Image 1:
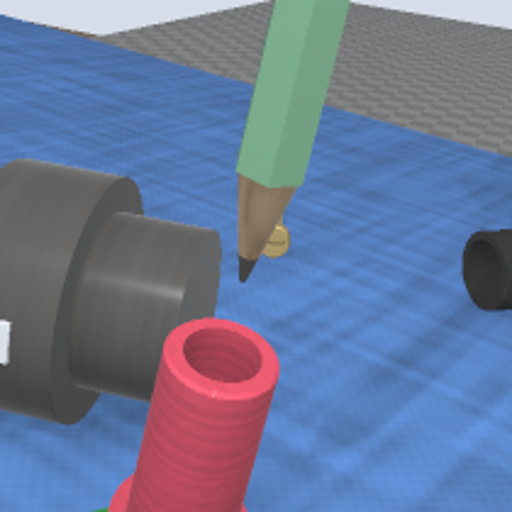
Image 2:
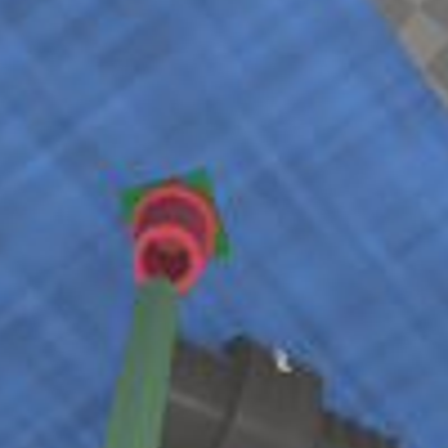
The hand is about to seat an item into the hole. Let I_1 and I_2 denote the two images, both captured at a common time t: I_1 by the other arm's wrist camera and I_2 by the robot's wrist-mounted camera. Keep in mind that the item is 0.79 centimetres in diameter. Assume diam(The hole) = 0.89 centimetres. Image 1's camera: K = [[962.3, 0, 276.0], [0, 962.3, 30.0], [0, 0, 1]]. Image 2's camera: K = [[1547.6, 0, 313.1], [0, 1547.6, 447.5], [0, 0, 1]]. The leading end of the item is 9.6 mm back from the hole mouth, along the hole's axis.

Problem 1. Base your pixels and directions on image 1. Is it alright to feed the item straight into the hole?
Yes. It's lined up and straight, so push it straight in.
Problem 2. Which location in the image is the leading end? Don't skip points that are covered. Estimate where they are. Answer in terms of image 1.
[242, 280]
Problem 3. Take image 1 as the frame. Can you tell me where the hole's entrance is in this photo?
[222, 354]
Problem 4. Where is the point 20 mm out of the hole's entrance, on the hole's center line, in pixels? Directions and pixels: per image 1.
[263, 196]
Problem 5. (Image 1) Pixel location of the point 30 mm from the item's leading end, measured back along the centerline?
[307, 17]
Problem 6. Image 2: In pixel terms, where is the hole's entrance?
[165, 260]
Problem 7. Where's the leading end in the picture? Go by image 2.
[162, 275]
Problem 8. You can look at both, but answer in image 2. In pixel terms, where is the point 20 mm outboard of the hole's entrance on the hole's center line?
[159, 291]
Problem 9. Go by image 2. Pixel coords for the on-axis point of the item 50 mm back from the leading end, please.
[142, 375]
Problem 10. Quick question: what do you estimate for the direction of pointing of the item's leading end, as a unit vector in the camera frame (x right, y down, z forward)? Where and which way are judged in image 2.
[-0.03, -0.39, 0.92]
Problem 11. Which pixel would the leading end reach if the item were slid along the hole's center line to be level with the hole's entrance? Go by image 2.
[165, 261]
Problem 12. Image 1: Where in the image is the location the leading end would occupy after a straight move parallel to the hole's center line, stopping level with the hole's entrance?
[223, 353]
